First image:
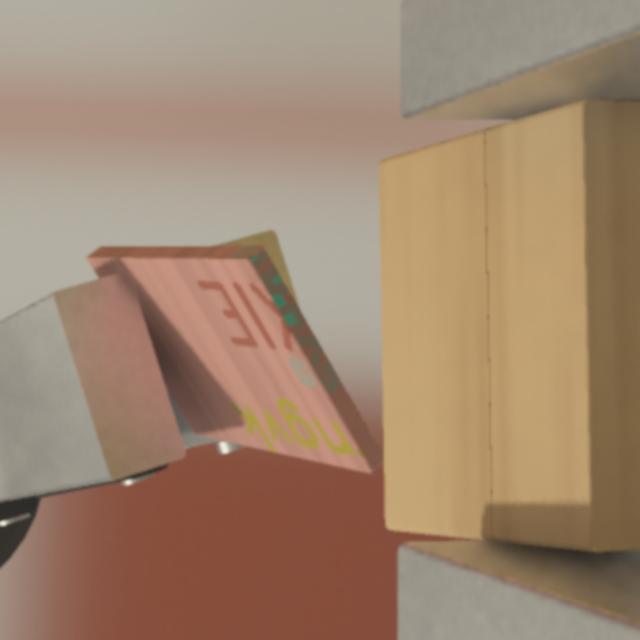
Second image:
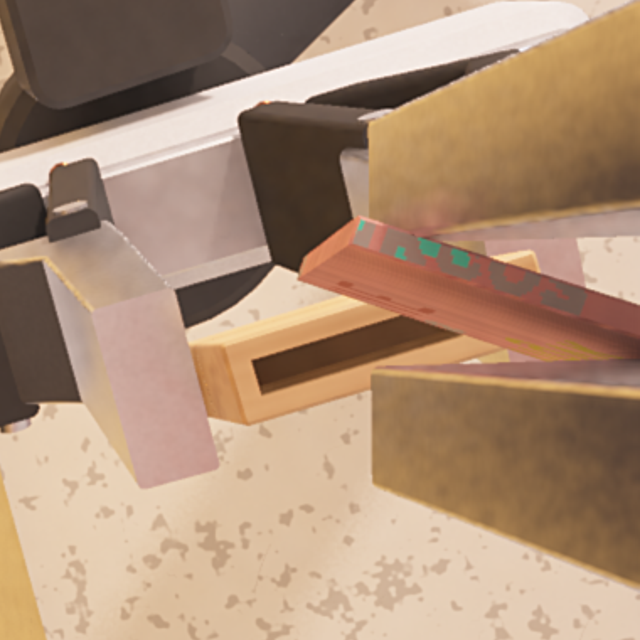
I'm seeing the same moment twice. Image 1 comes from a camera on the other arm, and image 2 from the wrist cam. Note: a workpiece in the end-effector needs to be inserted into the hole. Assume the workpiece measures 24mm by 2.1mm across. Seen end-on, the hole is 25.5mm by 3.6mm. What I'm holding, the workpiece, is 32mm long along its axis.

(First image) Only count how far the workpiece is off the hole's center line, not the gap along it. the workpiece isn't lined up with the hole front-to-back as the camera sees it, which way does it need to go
back, away from the camera
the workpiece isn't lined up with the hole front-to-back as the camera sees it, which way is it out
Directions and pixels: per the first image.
forward, toward the camera
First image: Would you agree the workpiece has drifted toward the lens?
Yes
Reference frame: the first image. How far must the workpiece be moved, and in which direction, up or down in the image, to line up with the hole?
1 mm up
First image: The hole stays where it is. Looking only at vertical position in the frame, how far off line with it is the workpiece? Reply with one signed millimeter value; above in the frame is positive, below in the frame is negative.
-1 mm
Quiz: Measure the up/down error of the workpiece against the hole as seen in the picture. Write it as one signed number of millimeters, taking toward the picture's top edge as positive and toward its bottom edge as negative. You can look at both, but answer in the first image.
-1 mm
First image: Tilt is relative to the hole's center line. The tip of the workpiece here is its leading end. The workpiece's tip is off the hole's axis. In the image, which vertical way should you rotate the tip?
Up
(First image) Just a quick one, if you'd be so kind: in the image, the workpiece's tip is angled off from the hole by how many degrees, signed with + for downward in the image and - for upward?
+6.8°
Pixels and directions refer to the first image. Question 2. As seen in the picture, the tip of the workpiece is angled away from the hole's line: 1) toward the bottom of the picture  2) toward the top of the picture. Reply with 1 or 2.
1
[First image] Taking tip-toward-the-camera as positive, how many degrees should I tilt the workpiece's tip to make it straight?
3.1 degrees
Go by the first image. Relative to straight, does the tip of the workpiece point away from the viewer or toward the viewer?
away
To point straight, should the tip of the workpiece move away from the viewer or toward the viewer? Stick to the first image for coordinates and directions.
toward
